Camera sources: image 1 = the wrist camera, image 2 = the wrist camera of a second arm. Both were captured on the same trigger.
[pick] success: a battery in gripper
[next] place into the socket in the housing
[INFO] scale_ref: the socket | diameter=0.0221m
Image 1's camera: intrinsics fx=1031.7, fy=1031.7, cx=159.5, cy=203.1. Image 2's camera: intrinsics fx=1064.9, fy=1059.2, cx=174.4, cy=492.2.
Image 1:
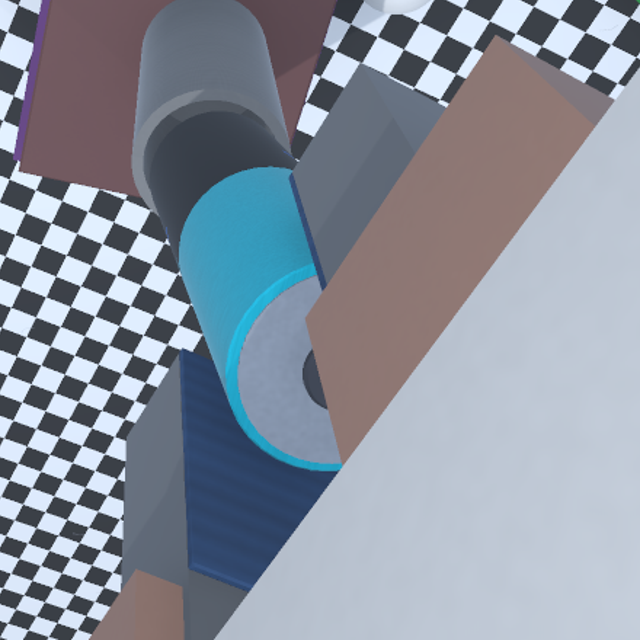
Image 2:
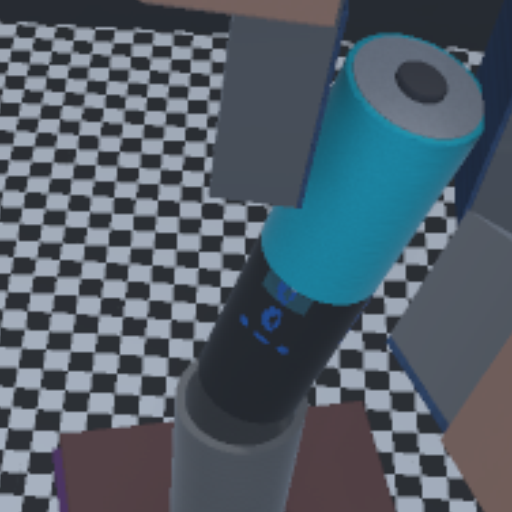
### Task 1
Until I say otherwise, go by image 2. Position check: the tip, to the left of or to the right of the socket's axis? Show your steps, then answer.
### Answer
Tip at (250, 377), socket at (241, 398)
Gap along the axis ≈ 7.1 mm
Pushed straight in, it lands at (247, 399)
Its miss has a component of 6.3 px to the right
Scale that way ≈ 5.14 px/mm
Offset = 6.3 / 5.14 = 1.2 mm
Final answer: right

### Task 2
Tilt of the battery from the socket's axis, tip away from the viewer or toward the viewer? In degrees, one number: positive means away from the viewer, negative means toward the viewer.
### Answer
0

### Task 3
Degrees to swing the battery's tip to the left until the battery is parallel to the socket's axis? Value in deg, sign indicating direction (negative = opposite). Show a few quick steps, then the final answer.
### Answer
Tip at (250, 377)
50 mm back along its center line: (358, 191)
If it were straight, that would be at (280, 173)
The difference has a component of 80.2 px to the right
At about 6.73 px/mm, that's 80.2 / 6.73 = 11.9 mm
Its tail end leans asin(11.9 / 50) = 14° that way, so its tip points to the left
Final answer: -14
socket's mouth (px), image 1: (211, 163)
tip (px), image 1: (216, 177)
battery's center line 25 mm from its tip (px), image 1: (247, 224)
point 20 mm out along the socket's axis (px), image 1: (215, 223)
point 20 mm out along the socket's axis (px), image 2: (250, 332)
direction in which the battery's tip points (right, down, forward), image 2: [-0.26, 0.47, 0.85]
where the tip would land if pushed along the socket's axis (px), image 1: (215, 157)

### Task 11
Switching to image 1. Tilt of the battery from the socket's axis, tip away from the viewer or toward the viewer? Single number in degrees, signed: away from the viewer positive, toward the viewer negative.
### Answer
11

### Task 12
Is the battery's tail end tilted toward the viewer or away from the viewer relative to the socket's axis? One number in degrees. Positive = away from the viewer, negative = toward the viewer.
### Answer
-11

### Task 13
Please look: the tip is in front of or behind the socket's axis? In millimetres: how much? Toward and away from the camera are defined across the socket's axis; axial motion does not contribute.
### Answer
1.0 mm in front

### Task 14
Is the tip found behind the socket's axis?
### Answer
no
